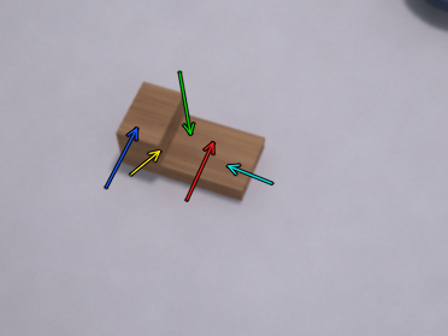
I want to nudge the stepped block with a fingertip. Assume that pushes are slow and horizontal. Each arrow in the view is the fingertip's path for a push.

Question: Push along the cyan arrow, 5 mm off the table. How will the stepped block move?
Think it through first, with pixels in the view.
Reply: The push goes from (272, 183) to (228, 166).
In the view, it goes mostly left.
The center of mass is at (177, 140). Projected to the push's height, it's at (178, 147).
The push's line passes through the center of mass.
Pushing left, through the center of mass, slides it with almost no turn.
Answer: It slides along with almost no turn.
